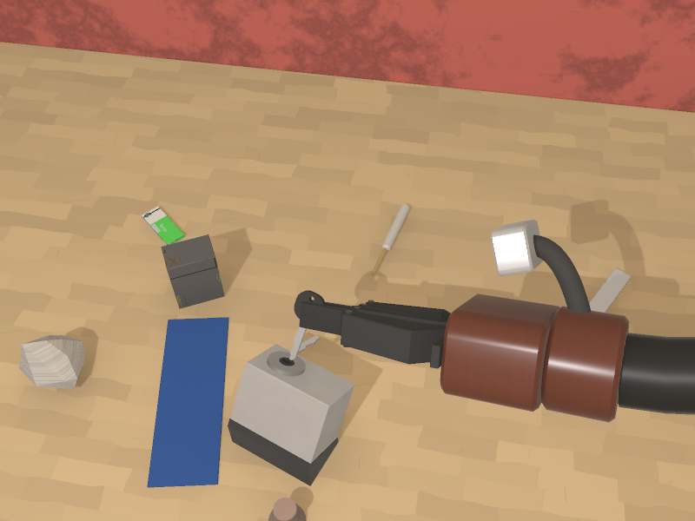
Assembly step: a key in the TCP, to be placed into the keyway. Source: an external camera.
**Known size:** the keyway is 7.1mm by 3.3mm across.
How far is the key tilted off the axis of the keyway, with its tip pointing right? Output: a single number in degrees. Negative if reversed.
-3.0
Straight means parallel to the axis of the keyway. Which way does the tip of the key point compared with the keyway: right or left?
Left
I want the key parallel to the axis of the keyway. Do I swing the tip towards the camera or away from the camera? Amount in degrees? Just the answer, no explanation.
away, 5.7 degrees
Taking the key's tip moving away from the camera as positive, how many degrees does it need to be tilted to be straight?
5.7°
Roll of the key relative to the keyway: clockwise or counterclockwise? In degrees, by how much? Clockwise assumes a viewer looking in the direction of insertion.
Can't tell exactly from this view: probably between 42.0 degrees clockwise and 15.0 degrees counterclockwise. I'd look again from closer, or from another side.
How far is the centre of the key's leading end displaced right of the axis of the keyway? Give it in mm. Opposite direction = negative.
2.7
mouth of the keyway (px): (286, 361)
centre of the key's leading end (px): (291, 359)
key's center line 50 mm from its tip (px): (311, 301)
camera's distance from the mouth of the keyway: 60.2 cm
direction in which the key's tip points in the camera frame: [-0.33, 0.91, 0.26]
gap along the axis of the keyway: 3.5 mm
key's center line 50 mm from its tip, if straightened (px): (307, 303)
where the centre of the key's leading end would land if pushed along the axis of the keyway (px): (290, 363)
